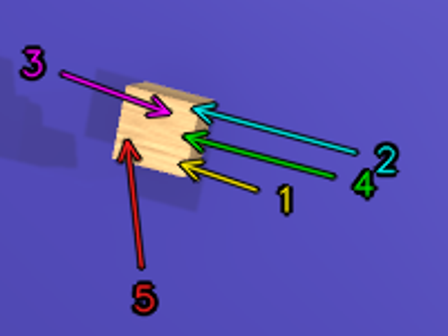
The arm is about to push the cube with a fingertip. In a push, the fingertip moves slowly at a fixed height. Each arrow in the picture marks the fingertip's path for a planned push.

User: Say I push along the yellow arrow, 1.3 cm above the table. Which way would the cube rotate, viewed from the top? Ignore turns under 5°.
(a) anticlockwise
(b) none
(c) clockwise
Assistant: c
